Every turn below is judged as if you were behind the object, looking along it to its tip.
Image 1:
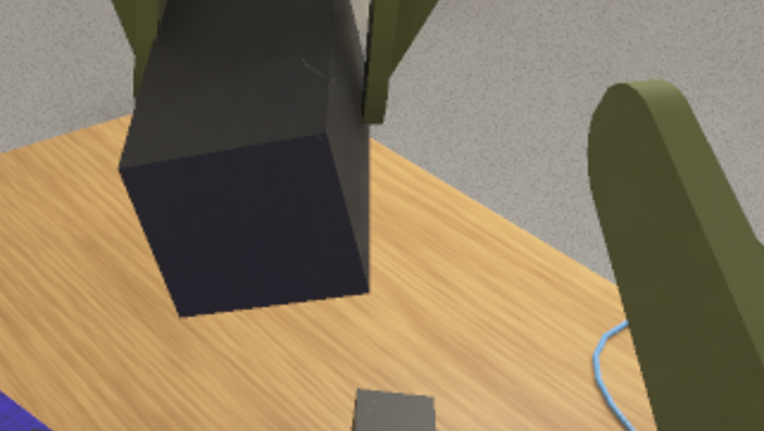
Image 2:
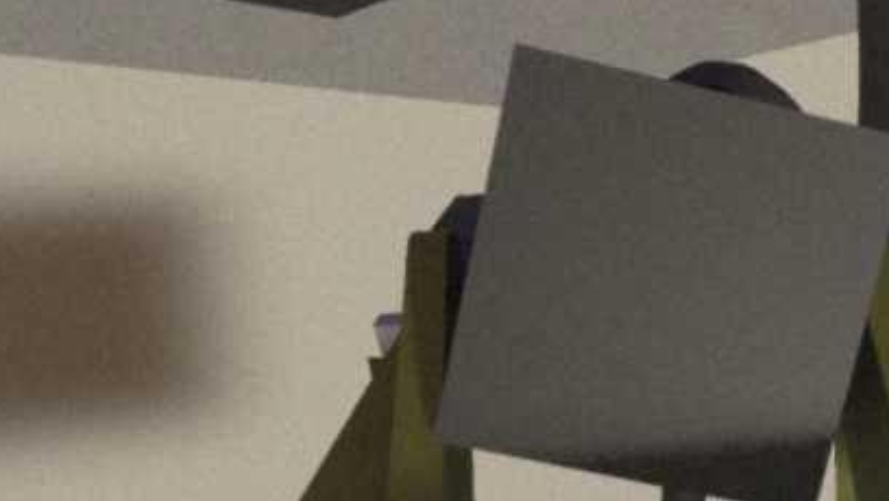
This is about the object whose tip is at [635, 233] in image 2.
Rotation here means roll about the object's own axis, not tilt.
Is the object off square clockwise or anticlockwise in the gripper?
clockwise
